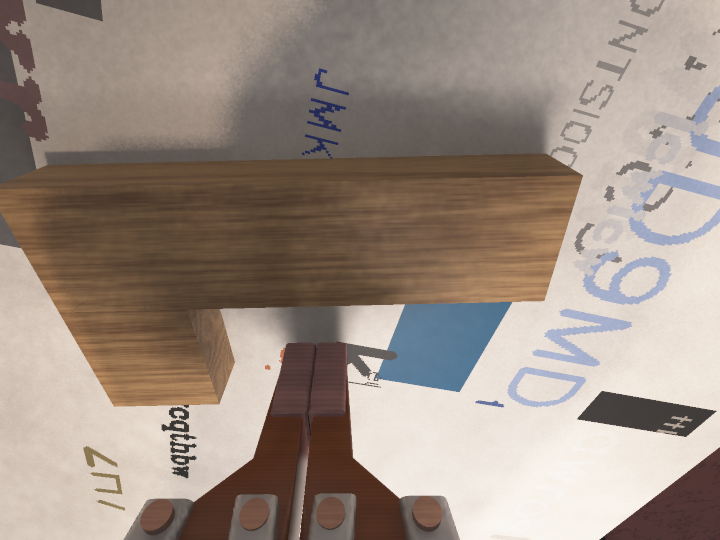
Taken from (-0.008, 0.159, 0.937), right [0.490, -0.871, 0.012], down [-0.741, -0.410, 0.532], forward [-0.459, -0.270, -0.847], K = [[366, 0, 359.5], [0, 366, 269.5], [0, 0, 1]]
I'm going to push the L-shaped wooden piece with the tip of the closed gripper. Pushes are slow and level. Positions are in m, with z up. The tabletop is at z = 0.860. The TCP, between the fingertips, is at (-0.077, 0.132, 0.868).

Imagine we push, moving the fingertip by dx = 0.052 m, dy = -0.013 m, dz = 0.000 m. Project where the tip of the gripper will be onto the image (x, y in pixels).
(484, 233)

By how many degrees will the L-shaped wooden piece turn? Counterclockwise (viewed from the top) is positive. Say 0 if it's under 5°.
17
